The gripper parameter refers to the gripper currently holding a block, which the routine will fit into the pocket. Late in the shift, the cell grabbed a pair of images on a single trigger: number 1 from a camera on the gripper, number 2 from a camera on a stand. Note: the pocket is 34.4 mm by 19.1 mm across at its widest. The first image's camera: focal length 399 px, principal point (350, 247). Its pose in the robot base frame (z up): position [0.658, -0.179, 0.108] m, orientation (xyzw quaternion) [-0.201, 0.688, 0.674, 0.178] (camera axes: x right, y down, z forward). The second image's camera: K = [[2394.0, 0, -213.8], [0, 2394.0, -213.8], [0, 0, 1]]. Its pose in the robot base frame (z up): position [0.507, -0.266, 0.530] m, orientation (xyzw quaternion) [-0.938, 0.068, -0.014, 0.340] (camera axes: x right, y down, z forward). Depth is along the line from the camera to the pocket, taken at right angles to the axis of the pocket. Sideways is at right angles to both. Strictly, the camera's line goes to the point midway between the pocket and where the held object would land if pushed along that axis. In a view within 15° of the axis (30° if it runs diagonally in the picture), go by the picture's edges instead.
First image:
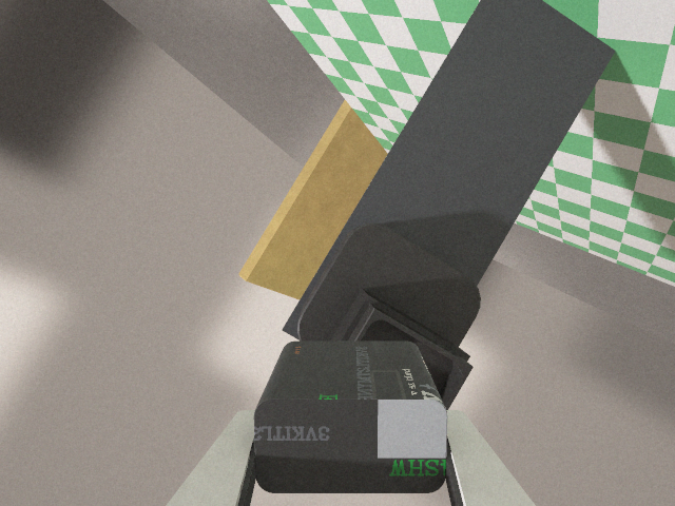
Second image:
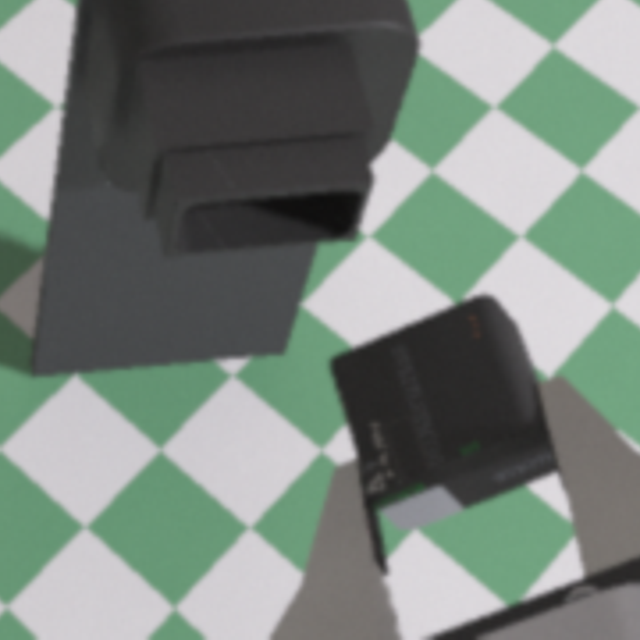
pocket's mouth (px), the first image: (406, 368)
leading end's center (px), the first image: (350, 376)
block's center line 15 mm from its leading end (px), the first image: (350, 408)
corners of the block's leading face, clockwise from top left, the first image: (281, 340), (420, 340), (418, 410), (282, 410)
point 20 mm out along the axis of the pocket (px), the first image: (423, 392)
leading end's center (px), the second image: (423, 346)
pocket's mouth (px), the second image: (268, 221)
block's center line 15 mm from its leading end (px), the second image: (448, 418)
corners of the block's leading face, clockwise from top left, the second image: (321, 359), (489, 288), (524, 332), (360, 400)
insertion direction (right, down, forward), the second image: [-0.09, -0.76, 0.64]
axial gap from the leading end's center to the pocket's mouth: 29.6 mm
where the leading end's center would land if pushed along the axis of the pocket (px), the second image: (382, 202)
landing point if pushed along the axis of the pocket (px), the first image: (343, 344)

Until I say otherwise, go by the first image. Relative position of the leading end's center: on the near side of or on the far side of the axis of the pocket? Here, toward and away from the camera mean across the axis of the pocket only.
near side

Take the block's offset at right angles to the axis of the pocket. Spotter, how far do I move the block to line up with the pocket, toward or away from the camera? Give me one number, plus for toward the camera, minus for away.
-16.0 mm

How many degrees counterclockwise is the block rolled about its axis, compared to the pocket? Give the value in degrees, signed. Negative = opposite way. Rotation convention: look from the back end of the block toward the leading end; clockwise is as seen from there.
31

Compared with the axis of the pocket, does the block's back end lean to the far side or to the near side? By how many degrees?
4 degrees to the far side

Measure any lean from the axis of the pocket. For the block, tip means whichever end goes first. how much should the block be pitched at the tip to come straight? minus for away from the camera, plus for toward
-4°

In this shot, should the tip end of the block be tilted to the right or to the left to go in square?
It should be tilted to the left.

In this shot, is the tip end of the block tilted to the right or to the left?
It's tilted to the right.
